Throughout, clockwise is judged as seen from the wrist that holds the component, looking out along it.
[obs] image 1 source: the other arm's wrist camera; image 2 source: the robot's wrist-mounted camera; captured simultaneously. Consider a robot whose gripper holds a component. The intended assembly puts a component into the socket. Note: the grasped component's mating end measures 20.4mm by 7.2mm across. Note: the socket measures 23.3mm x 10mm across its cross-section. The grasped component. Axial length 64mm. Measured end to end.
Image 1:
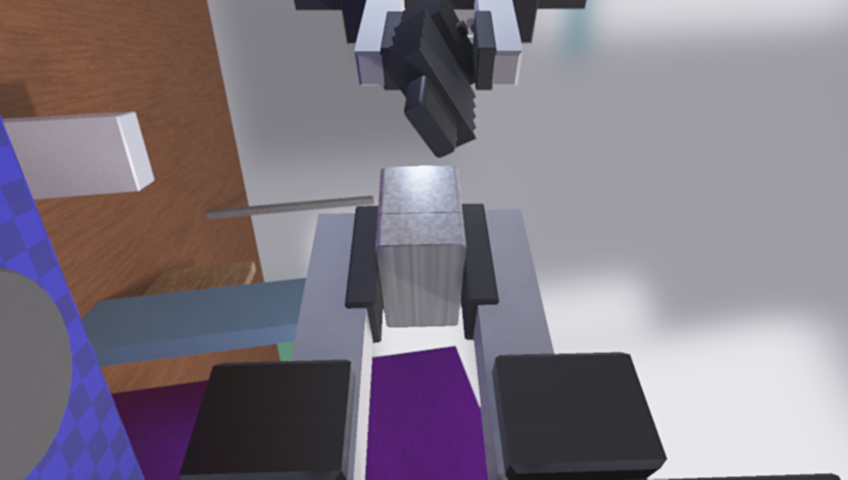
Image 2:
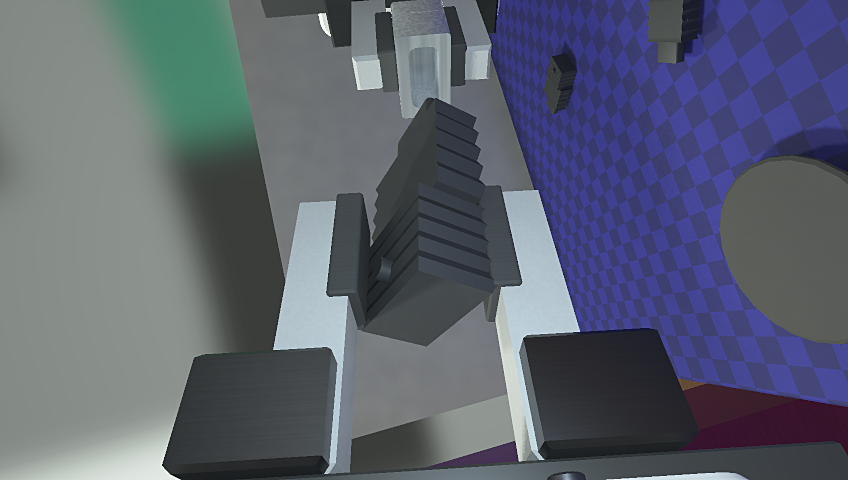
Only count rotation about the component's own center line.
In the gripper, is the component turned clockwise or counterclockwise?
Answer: clockwise
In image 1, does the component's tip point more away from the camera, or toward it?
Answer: toward
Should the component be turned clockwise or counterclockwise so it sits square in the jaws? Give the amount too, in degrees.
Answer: 31° counterclockwise
